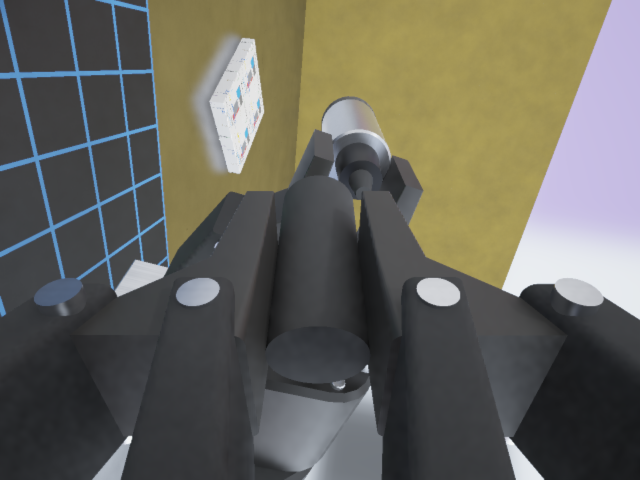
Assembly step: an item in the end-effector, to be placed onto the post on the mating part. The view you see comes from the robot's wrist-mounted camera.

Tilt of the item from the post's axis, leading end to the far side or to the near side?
near side

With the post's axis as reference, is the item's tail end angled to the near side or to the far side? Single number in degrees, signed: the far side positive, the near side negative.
7.5

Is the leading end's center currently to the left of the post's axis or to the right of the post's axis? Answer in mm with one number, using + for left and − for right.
10.8

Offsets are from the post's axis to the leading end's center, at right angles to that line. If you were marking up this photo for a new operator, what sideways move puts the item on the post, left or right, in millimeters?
Right, 10.8 mm

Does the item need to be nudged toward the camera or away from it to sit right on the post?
Away from it

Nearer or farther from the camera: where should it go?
farther

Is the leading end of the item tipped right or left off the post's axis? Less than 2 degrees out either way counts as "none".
none
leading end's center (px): (318, 204)
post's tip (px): (363, 193)
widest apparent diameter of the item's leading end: 69 px
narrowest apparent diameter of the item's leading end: 56 px
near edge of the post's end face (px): (362, 186)
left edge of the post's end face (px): (355, 194)
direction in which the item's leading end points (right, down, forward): [0.01, -0.66, 0.75]
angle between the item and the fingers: 7.6 degrees
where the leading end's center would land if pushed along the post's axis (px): (318, 189)
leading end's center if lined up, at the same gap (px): (366, 209)
